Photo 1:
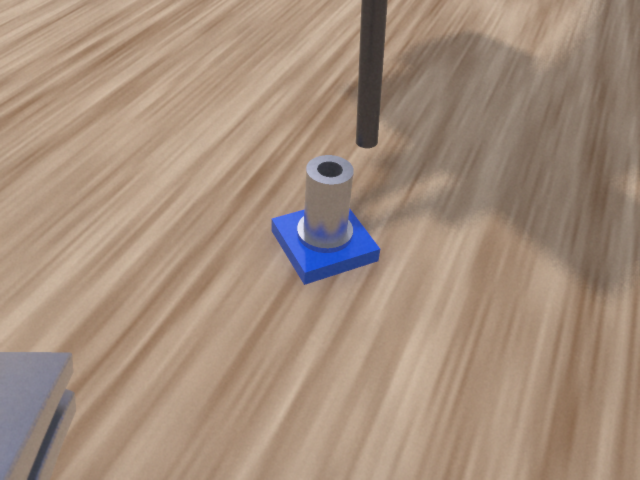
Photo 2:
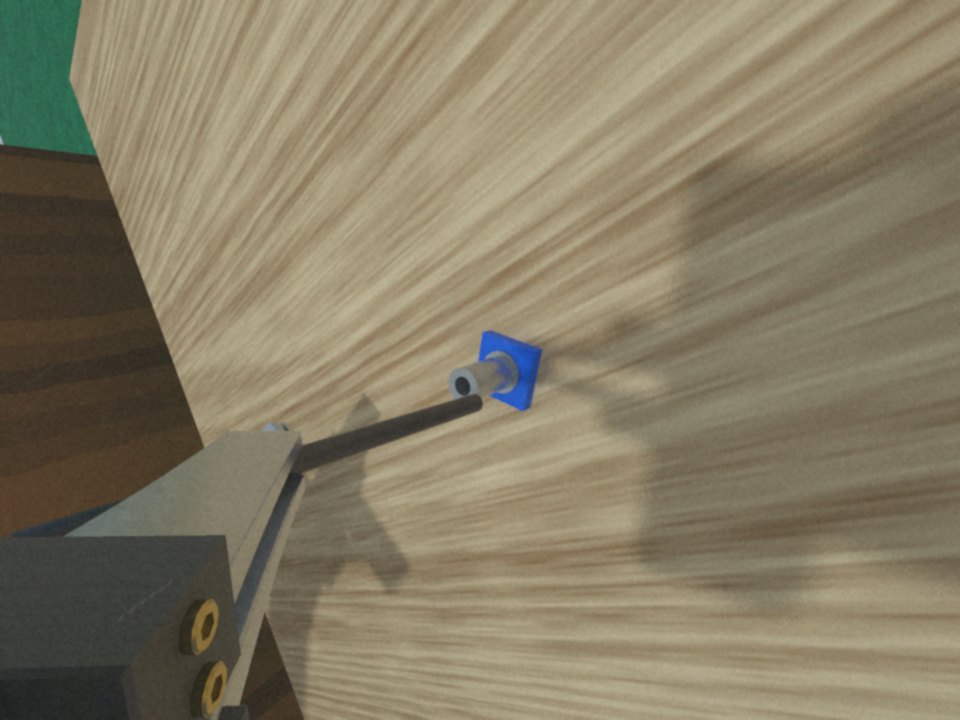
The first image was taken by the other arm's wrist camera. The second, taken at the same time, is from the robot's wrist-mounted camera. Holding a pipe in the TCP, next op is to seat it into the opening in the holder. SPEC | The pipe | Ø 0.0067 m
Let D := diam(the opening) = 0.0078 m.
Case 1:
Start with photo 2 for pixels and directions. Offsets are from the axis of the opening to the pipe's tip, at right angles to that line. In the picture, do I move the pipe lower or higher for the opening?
Move it higher in the picture.
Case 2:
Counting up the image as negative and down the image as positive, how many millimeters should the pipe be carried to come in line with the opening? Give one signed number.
-7.5 mm
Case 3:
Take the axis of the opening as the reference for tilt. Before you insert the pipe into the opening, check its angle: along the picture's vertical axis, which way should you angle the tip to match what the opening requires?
Up
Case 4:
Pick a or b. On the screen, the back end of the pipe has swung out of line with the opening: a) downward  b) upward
b
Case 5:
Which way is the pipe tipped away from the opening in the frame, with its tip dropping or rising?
dropping
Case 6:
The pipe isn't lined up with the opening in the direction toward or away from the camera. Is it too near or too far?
Too near
